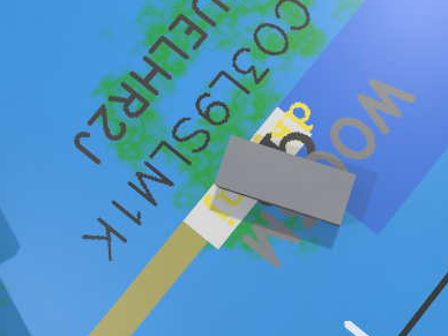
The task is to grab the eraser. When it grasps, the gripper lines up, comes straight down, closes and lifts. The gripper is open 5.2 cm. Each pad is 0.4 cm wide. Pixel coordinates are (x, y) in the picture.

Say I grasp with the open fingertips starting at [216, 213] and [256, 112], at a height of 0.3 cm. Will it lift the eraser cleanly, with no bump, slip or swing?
Yes
